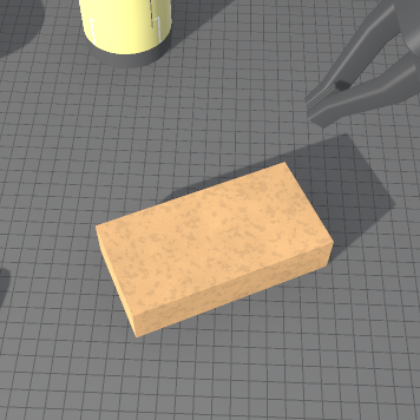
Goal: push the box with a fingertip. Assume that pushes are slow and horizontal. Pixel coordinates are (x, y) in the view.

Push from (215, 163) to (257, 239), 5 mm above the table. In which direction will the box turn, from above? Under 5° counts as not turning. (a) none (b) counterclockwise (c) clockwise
c
